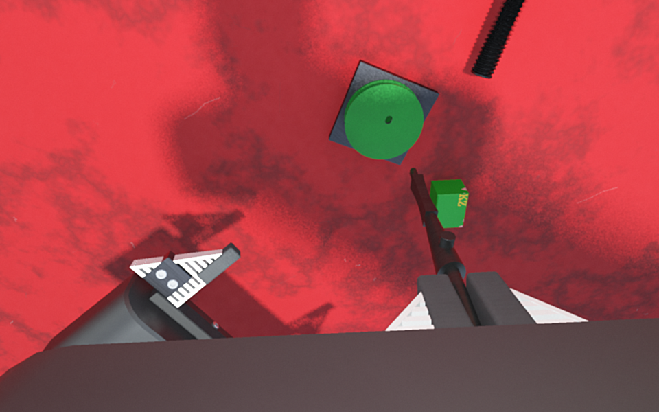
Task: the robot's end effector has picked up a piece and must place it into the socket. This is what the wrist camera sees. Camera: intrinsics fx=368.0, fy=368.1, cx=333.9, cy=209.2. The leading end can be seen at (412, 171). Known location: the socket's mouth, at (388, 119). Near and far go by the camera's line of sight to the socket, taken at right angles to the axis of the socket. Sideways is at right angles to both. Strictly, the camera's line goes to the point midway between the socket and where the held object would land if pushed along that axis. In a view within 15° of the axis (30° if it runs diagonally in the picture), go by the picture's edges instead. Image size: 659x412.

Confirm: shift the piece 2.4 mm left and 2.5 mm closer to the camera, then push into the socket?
Not yet. That move goes the wrong way. Turn the piece 21 degrees clockwise, as seen from its back end. Move the piece 2.4 mm left and 2.5 mm farther from the camera. Then slide it straight in.
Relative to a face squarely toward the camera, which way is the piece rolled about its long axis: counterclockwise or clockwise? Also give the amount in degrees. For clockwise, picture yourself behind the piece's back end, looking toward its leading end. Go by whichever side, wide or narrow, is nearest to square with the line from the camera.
Can't tell exactly from this view: probably between 53 degrees clockwise and 18 degrees clockwise. I'd look again from closer, or from another side.
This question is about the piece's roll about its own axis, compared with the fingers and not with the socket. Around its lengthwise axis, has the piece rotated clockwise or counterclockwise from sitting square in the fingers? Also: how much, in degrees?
Hard to tell from this view: probably between 10 degrees clockwise and 25 degrees counterclockwise. I'd look again from closer, or from another side.
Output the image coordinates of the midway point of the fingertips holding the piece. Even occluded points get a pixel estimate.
(456, 287)
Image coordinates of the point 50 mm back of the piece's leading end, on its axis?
(444, 255)
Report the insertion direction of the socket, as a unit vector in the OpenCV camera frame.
[-0.01, -0.58, 0.82]
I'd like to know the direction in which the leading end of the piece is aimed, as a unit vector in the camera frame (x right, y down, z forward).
[-0.01, -0.58, 0.82]
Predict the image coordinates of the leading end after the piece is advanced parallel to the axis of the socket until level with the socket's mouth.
(391, 114)
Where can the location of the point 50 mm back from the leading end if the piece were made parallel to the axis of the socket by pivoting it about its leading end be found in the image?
(444, 255)
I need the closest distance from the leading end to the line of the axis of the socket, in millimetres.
3.5 mm
